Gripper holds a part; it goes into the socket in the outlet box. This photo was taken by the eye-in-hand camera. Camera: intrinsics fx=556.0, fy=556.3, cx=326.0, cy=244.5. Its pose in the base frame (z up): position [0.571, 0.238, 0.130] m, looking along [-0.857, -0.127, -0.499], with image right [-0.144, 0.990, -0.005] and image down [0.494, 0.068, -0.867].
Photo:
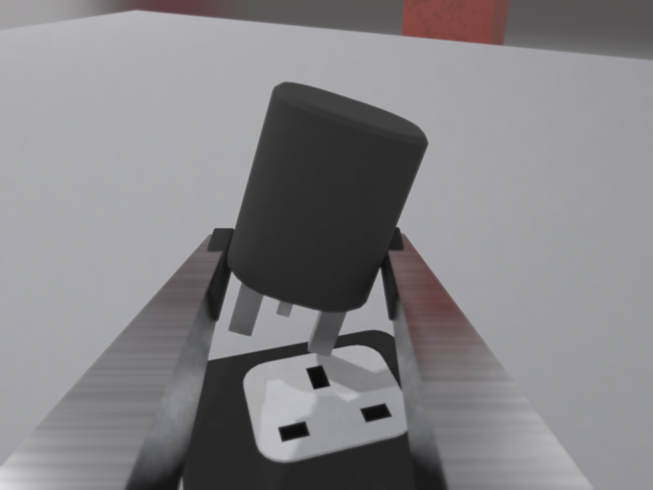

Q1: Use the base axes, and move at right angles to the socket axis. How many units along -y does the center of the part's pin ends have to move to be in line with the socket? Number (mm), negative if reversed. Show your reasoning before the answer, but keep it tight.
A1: Move right ≈ 11.5 mm, along [-0.20, 0.98, 0.00]
Move to the far side ≈ -17.3 mm, along [-0.98, -0.20, 0.00]
y: 11.5 × 0.98 + -17.3 × -0.2 = 14.7 mm
So: -14.7
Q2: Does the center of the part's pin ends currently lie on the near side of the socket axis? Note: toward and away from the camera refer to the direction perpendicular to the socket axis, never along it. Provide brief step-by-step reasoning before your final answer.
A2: Leading end at (281, 322), socket at (325, 395)
Gap along the axis ≈ 12.0 mm
Pushed straight in, it lands at (283, 354)
Its miss has a component of 42.6 px to the far side
Scale that way ≈ 2.47 px/mm
Offset = 42.6 / 2.47 = 17.2 mm
So: no
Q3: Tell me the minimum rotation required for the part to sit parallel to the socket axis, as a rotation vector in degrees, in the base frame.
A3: [17, 10, 0]
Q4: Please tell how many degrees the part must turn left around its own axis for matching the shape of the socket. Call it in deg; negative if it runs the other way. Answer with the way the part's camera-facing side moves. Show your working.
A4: Across its leading end, its midline runs from (233, 310) to (328, 335)
Matched to the socket, that would run from (233, 317) to (326, 327)
So it's rolled about 16° left
So: -16
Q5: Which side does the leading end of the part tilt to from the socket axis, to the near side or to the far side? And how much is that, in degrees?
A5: near side, 6°
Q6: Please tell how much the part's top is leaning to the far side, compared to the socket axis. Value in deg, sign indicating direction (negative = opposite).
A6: +6
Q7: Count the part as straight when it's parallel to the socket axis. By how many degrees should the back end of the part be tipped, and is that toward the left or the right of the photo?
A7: 18°, toward the left.
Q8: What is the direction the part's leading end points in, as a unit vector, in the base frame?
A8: [0.17, -0.29, -0.94]
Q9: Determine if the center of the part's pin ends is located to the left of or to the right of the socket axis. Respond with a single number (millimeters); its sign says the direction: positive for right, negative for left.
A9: -11.5
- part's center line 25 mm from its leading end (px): (306, 245)
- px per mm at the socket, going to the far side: 2.7
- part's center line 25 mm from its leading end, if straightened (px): (277, 247)
